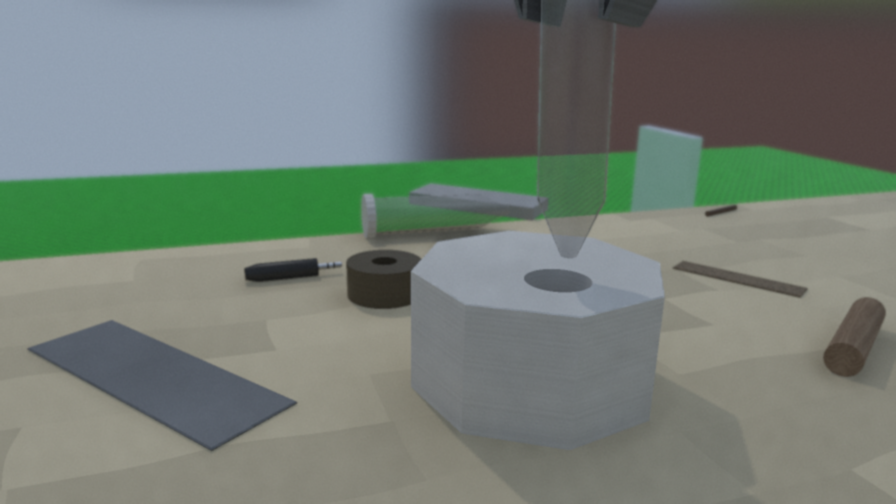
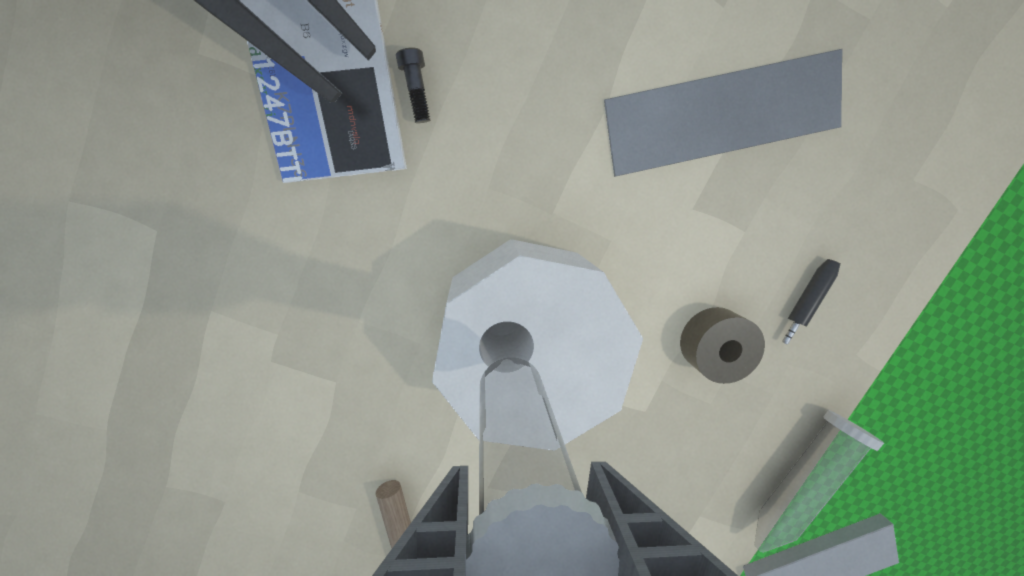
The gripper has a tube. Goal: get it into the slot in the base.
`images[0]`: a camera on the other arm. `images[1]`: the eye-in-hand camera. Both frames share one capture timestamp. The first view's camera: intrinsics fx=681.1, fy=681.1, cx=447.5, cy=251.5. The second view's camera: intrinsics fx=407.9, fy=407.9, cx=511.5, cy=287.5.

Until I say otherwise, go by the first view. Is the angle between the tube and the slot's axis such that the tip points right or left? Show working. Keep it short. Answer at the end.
Tip at (568, 255)
50 mm back along its center line: (574, 116)
If it were straight, that would be at (579, 115)
The difference has a component of 5.1 px left
At about 3.02 px/mm, that's 5.1 / 3.02 = 1.7 mm
Its tail end leans asin(1.7 / 50) = 2° that way, so its tip points right
Answer: right

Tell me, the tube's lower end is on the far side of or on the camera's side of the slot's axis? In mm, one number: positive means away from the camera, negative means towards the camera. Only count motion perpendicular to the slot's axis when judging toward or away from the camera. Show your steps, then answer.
The first view: tip at (568, 255), slot at (558, 280)
The second view: tip at (507, 365), slot at (506, 347)
Let g be the gap along the axis, d the offset away from the first view's camera, and s the offset to the right in the first view
s ≈ 3.1 mm
In the first view it looks 9.2 mm out along the axis: 0.94 g + 0.34 d = 9.2
In the second view it looks 7.7 mm out along the axis: 0.4 g + 0.82 d + 0.42 s = 7.7
Solving: g = 8.5 mm, d = 3.7 mm
Answer: 3.7

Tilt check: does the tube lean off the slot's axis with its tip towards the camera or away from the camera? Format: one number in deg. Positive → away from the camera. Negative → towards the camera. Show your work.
If it were straight, the tube would be seen about 72° from end-on
It's seen about 69° from end-on
Its tail end leans 72 - 69 = 3° towards the camera, so its tip points away from the camera
Answer: 3

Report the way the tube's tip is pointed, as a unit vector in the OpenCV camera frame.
[0.03, 0.93, 0.36]

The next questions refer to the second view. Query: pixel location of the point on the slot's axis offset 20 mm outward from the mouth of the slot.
(510, 367)

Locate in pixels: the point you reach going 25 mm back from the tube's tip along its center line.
(511, 391)

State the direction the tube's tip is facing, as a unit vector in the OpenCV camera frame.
[-0.08, -0.19, 0.98]

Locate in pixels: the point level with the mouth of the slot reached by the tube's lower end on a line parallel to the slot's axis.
(505, 357)

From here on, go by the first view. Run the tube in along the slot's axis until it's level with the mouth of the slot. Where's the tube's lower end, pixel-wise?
(566, 277)
